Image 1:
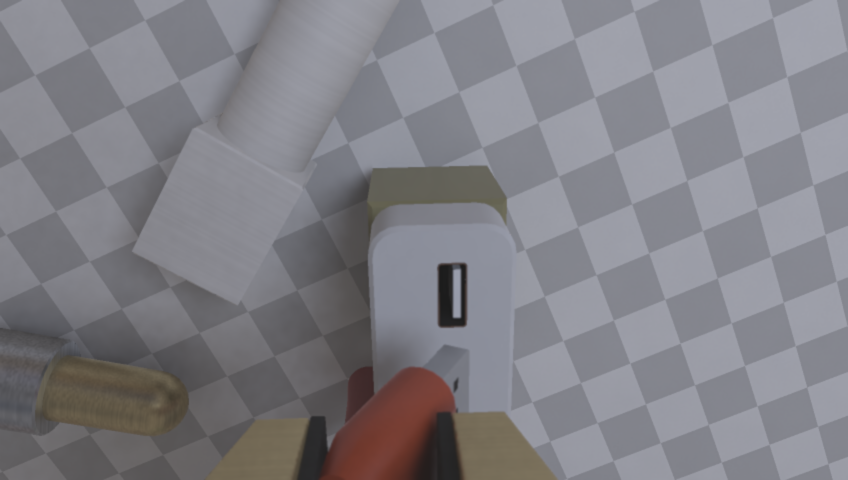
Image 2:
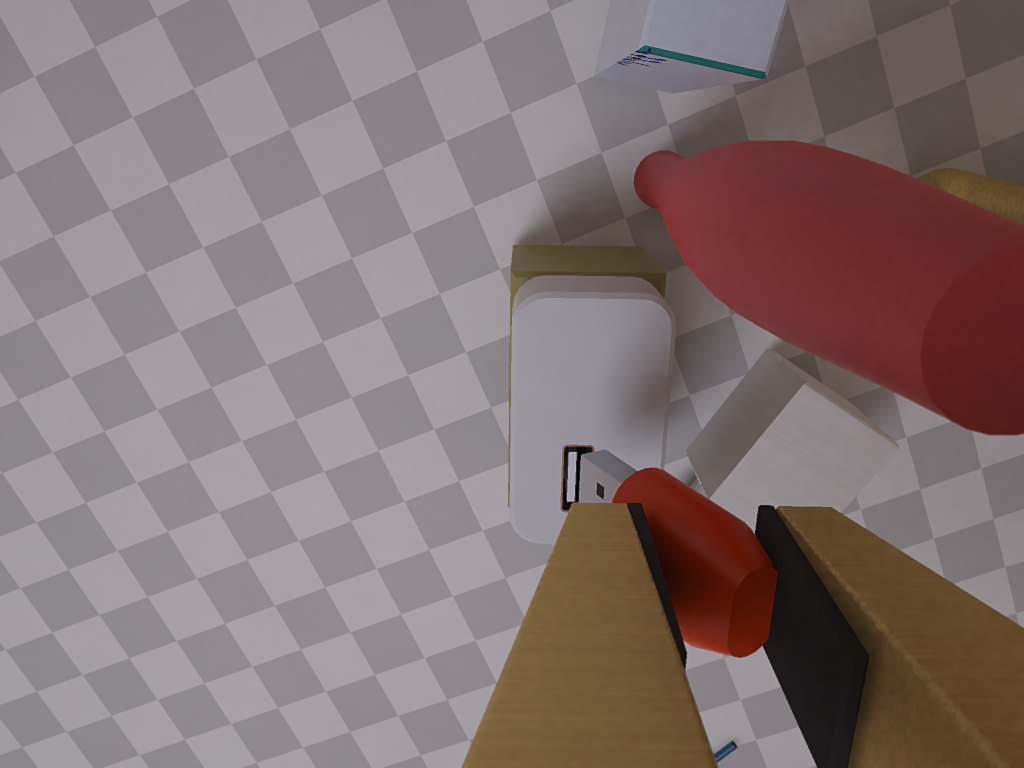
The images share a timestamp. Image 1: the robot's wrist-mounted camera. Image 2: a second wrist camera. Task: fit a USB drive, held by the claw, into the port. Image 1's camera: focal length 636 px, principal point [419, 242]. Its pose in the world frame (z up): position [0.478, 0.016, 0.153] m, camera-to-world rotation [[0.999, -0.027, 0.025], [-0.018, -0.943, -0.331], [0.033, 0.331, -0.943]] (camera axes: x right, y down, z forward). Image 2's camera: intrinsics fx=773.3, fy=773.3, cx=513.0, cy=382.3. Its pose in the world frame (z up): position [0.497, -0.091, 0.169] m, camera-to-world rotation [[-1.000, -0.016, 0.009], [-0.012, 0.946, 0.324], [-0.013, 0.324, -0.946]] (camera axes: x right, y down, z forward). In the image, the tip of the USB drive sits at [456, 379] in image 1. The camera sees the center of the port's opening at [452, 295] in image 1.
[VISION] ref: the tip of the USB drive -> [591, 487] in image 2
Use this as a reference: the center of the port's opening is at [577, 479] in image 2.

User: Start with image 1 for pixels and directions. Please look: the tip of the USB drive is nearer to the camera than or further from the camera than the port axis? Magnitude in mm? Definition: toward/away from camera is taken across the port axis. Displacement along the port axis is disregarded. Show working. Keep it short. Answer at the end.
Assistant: Image 1: tip at [456, 379], port at [452, 295]
Image 2: tip at [591, 487], port at [577, 479]
Let g be the gap along the axis, d the offset away from image 1's camera, and s the offset to the right in image 1
s ≈ -1.8 mm
In image 1 it looks 13.3 mm out along the axis: 0.42 g + 0.91 d + 0.02 s = 13.3
In image 2 it looks 1.5 mm out along the axis: 0.44 g - 0.9 d - 0.01 s = 1.5
Solving: g = 17.2 mm, d = 6.7 mm
Answer: 6.7 mm further

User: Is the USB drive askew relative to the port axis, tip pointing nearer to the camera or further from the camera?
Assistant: further

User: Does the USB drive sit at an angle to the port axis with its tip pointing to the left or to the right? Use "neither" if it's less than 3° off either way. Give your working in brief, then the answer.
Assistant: Tip at [456, 379]
20 mm back along its center line: [398, 450]
If it were straight, that would be at [470, 460]
The difference has a component of 69.3 px to the left
At about 7.49 px/mm, that's 69.3 / 7.49 = 9.3 mm
Its rear end leans asin(9.3 / 20) = 28° that way, so its tip points to the right
Answer: right

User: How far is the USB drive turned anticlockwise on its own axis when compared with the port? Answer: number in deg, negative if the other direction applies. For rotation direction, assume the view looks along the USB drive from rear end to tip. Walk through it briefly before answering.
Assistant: Across its tip, its midline runs from [444, 376] to [469, 382]
Matched to the port, that would run from [444, 376] to [469, 382]
So it's rolled about 0°
Answer: 0
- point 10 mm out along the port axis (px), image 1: [457, 320]
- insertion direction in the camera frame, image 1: [-0.03, -0.33, 0.94]
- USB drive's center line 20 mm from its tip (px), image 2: [675, 552]
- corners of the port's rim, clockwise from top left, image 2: [564, 446], [592, 446], [589, 510], [562, 510]
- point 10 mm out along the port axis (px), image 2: [581, 506]
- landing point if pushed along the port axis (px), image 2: [582, 442]
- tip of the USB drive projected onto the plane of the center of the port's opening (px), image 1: [448, 330]
